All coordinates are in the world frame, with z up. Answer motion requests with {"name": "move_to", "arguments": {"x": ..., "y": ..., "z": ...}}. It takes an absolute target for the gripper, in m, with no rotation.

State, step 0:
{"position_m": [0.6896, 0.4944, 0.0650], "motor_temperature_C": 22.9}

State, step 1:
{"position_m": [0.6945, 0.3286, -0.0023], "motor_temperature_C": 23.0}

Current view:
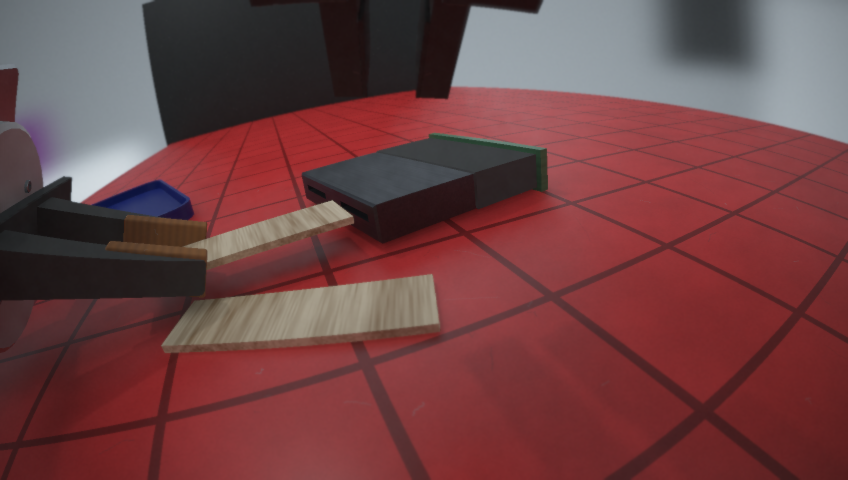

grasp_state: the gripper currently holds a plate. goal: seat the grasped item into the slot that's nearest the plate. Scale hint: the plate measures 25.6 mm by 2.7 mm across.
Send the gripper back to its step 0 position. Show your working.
Now at [0.6945, 0.3286, -0.0023]
Move by [-0.0049, 0.1658, 0.0673]
x: 0.6945 - 0.0049 = 0.6896
y: 0.3286 + 0.1658 = 0.4944
z: -0.0023 + 0.0673 = 0.0650
Answer: {"name": "move_to", "arguments": {"x": 0.6896, "y": 0.4944, "z": 0.0650}}
